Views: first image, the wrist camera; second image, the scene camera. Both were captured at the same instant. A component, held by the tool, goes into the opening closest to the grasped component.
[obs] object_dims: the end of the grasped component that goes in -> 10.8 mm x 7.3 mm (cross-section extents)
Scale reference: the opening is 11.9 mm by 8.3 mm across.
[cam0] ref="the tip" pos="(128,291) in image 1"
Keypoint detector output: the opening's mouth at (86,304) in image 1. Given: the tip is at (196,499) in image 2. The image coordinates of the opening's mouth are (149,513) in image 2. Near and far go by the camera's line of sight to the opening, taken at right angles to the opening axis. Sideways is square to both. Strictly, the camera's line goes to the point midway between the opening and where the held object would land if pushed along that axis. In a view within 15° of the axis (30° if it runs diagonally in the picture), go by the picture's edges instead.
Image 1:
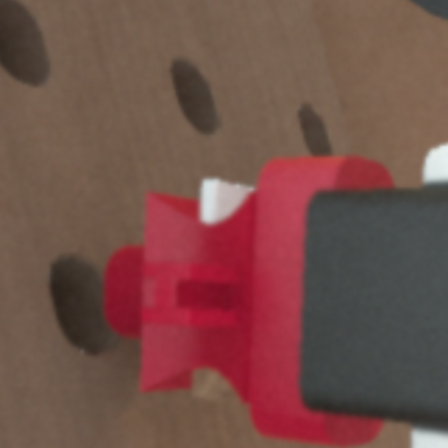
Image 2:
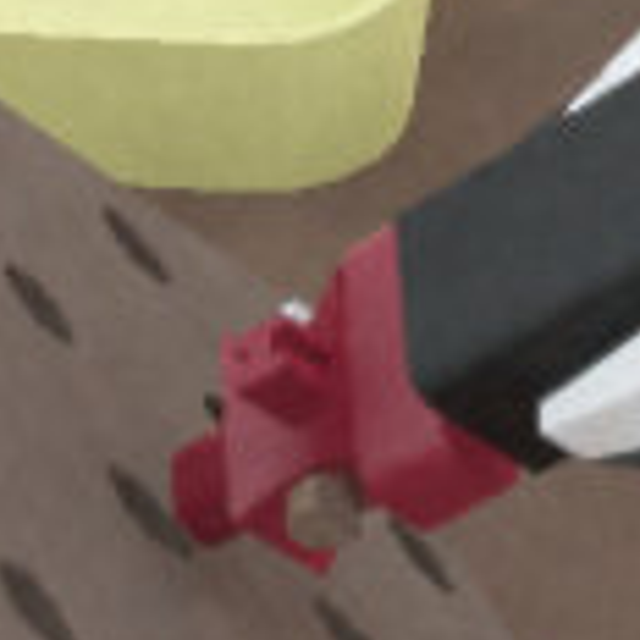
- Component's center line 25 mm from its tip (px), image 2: (401,382)
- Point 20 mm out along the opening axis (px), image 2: (299,363)
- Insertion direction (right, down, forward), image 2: [-0.67, 0.64, 0.38]
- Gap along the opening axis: 3.4 mm
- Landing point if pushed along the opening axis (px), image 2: (171,523)
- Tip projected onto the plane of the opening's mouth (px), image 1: (107,301)
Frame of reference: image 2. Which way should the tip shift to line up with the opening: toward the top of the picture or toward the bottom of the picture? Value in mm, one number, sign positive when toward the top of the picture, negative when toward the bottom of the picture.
2.1
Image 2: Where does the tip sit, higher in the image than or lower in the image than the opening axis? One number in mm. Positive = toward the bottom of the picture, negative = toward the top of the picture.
2.1
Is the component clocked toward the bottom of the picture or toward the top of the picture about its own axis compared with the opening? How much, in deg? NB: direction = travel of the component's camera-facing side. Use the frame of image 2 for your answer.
0 degrees
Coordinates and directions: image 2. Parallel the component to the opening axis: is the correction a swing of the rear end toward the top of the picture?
Yes
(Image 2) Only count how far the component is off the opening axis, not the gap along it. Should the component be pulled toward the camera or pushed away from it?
pulled
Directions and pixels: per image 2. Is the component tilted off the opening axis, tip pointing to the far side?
Yes
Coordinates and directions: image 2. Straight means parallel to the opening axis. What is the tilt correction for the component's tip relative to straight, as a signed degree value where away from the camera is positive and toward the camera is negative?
-18°
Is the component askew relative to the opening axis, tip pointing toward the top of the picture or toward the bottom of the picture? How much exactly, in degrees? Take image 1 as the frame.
20 degrees up
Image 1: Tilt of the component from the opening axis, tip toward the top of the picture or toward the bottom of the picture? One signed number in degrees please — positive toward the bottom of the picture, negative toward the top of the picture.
-20
